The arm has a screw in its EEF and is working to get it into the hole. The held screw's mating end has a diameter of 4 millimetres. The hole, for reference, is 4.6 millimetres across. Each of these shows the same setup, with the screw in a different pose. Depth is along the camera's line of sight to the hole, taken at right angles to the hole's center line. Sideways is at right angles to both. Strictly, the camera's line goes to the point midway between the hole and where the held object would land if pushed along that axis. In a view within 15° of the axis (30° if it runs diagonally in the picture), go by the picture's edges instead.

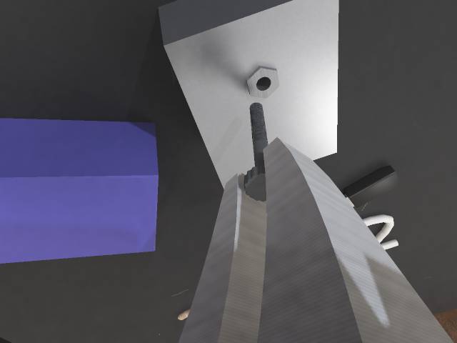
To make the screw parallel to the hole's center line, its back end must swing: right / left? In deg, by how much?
right, 10.0°
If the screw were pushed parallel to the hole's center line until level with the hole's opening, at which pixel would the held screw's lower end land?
[251, 98]

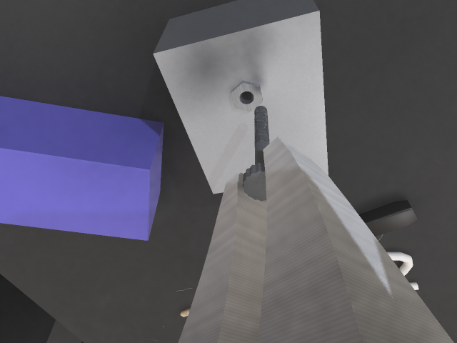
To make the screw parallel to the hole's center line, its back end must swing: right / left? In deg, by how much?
right, 2.0°
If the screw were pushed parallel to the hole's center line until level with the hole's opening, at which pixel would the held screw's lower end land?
[259, 99]

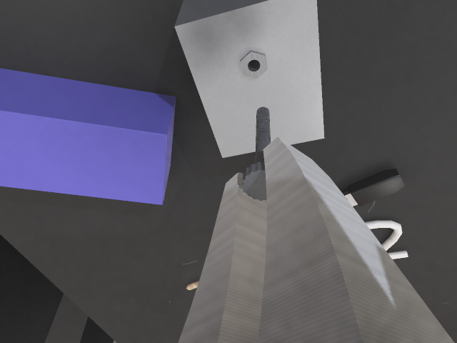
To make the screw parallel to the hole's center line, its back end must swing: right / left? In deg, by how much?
right, 4.0°
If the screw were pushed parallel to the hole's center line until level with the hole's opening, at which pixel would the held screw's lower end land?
[256, 67]

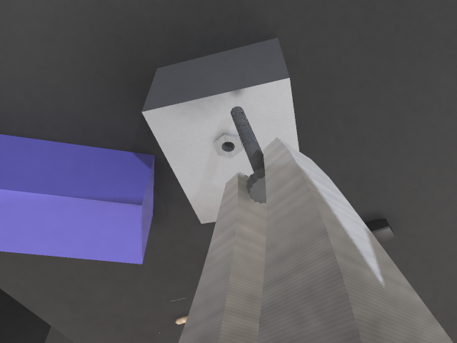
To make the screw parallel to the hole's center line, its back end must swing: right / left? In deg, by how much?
left, 12.0°
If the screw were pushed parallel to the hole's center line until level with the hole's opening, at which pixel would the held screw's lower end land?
[236, 103]
